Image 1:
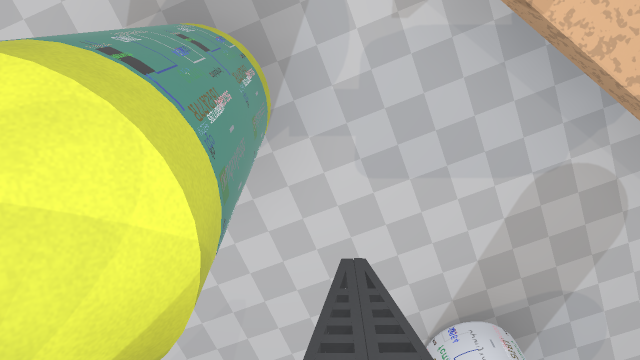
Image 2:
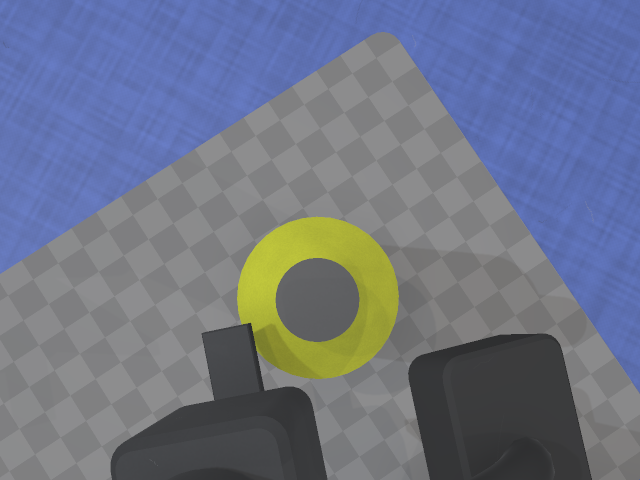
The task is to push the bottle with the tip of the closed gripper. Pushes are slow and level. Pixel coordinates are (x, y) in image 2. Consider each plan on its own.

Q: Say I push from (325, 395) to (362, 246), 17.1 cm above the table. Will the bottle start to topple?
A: Yes

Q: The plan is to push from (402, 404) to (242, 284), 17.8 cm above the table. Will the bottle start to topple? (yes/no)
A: yes

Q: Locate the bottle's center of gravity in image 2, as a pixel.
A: (318, 295)
